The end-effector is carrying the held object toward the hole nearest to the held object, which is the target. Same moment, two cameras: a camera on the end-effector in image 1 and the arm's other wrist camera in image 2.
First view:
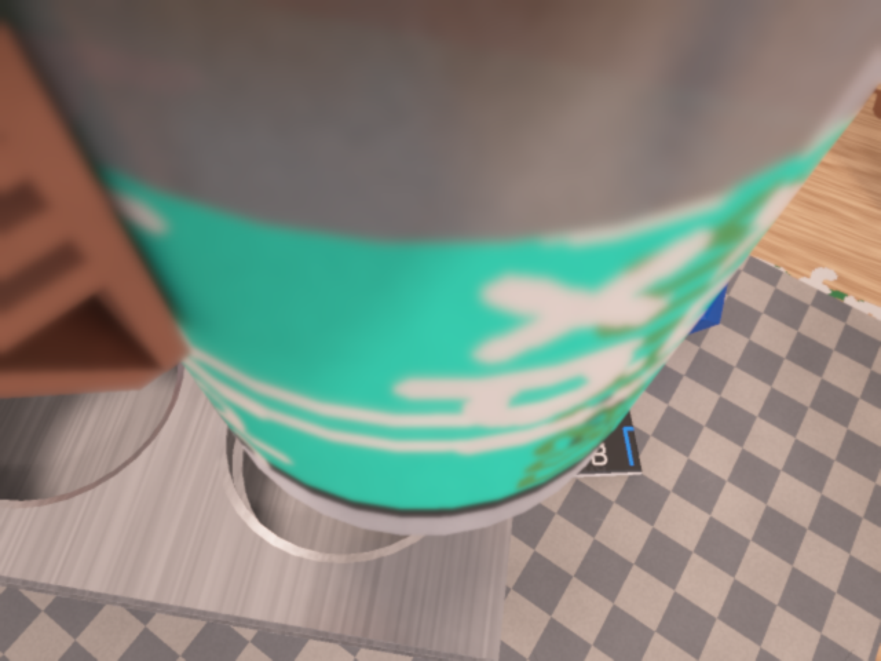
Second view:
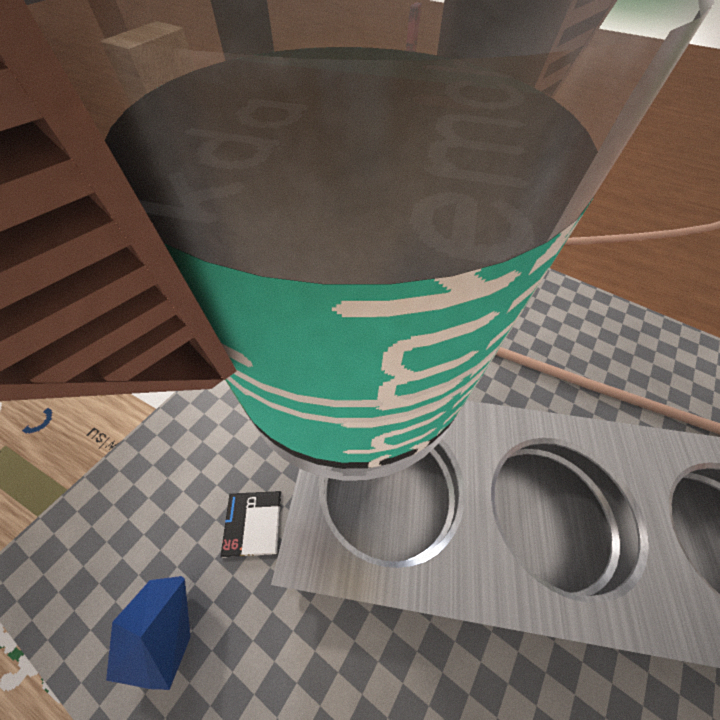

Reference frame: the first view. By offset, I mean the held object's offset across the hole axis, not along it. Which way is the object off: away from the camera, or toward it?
toward

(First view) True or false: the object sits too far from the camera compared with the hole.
False

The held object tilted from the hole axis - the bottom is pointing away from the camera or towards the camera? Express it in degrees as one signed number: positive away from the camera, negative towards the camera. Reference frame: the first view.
1

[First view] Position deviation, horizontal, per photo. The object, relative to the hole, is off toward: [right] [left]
Right
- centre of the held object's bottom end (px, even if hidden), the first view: (422, 329)
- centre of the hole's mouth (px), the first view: (349, 425)
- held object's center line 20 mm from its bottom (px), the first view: (424, 243)
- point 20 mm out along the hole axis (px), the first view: (341, 390)
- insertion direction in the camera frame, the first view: [-0.03, 0.49, 0.87]
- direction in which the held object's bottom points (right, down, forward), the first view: [-0.03, 0.47, 0.88]
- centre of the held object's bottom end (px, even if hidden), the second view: (353, 375)
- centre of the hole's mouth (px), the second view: (391, 482)
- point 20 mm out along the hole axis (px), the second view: (397, 470)
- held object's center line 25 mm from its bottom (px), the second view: (353, 312)
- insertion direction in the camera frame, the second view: [-0.02, 0.53, 0.85]
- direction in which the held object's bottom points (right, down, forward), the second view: [-0.02, 0.55, 0.83]
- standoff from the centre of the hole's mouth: 68 mm
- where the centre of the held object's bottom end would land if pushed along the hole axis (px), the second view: (352, 452)
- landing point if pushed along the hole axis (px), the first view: (420, 479)
